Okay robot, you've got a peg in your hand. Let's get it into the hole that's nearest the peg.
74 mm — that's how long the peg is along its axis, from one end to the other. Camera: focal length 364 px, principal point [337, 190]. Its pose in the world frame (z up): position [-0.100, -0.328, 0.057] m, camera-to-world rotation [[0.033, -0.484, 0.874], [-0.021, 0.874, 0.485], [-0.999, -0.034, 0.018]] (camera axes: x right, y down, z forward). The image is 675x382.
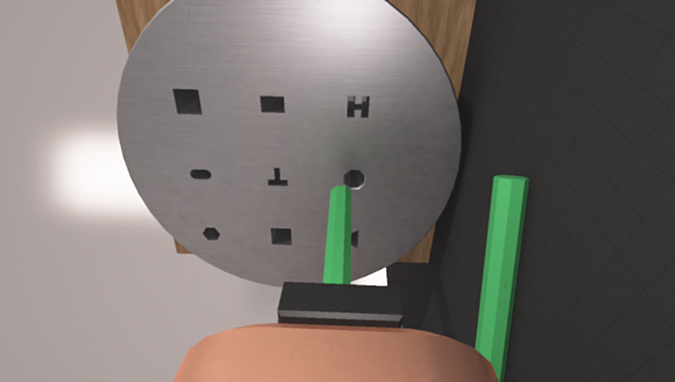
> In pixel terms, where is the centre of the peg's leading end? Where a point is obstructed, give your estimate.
[341, 193]
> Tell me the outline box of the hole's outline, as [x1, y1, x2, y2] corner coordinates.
[344, 170, 364, 188]
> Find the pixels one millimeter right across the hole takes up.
2.1
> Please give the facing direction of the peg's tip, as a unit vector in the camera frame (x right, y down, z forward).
[0.04, -0.62, 0.78]
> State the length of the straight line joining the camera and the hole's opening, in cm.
17.7 cm
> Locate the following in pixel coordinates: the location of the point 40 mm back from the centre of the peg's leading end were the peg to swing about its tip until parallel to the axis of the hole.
[338, 248]
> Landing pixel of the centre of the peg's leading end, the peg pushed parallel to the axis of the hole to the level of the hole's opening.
[341, 179]
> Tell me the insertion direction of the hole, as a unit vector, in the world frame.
[1.00, 0.00, 0.00]
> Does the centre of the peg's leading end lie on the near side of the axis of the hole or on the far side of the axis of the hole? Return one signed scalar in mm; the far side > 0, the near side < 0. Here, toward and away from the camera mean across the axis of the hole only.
-0.1
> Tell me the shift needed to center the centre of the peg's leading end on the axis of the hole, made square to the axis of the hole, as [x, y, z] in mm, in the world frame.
[0.0, 0.0, -6.2]
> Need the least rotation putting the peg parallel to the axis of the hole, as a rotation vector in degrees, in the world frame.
[0, 0, 9]
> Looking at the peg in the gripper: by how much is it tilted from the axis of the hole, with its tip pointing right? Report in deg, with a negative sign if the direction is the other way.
0
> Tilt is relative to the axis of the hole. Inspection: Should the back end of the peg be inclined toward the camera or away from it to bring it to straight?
The back end should be inclined 9° toward the camera.
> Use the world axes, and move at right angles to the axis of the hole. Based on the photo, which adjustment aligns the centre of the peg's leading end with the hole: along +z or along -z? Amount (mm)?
-z, 6.2 mm
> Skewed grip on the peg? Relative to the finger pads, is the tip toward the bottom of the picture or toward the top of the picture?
up
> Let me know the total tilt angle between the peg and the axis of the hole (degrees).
9°
